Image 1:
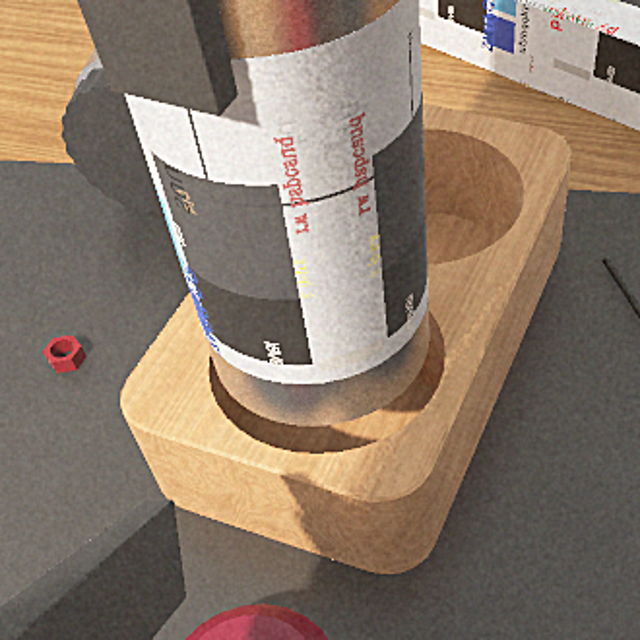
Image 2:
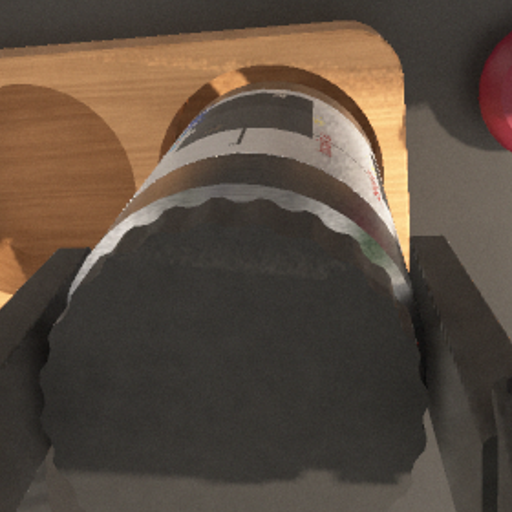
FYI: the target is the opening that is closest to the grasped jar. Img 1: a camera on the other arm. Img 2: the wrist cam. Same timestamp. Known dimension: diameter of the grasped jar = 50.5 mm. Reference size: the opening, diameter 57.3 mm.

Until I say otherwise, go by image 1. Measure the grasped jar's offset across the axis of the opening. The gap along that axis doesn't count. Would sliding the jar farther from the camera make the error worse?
No
